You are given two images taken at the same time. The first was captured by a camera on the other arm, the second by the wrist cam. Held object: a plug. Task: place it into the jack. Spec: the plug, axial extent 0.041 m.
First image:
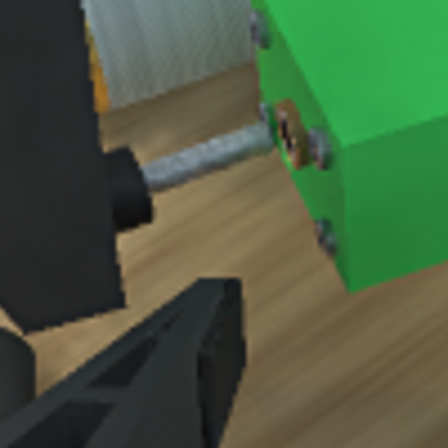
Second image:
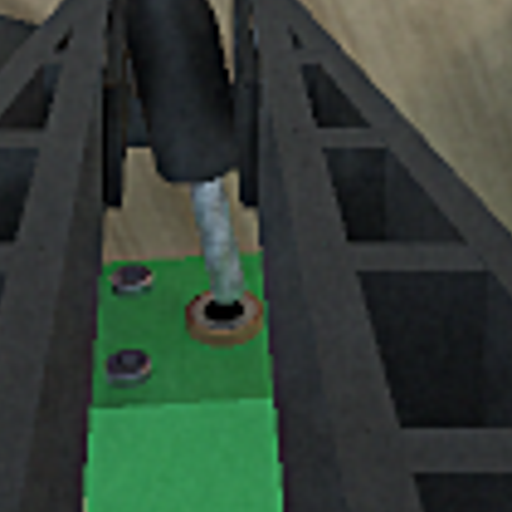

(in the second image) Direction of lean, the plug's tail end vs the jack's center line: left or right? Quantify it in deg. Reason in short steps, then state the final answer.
Tip at [230, 296]
30 mm back along its center line: [178, 62]
If it were straight, that would be at [211, 51]
The difference has a component of 32.8 px left
At about 9.22 px/mm, that's 32.8 / 9.22 = 3.6 mm
Its tail end leans asin(3.6 / 30) = 7° that way, so its tip points right
Answer: left, 7°
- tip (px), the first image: [271, 135]
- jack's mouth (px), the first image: [286, 135]
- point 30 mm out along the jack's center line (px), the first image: [58, 205]
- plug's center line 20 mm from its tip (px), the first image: [124, 188]
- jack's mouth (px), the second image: [223, 310]
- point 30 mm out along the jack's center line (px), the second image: [204, 67]
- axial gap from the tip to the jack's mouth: 1.8 mm
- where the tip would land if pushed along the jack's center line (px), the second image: [231, 309]
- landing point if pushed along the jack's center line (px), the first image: [284, 131]
